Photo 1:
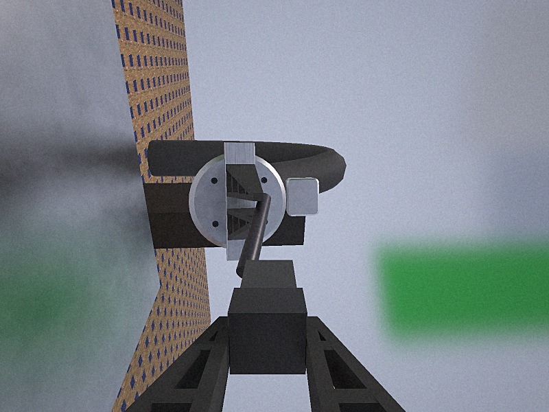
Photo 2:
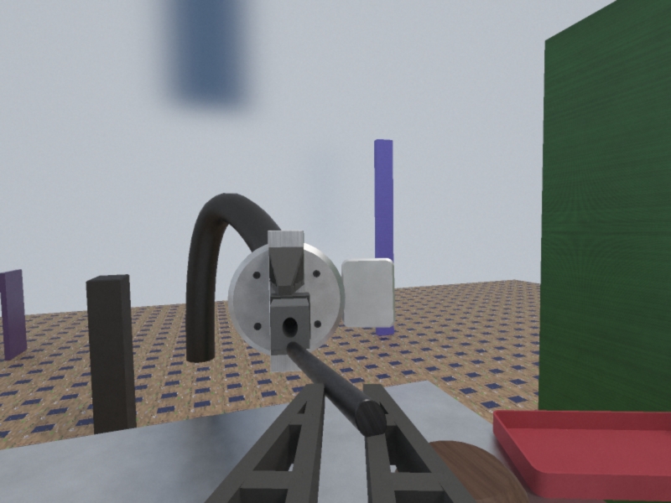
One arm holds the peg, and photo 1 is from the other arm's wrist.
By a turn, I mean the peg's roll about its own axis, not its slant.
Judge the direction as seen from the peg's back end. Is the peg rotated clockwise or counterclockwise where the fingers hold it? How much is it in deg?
counterclockwise, 28.0°

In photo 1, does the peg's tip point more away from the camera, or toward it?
toward
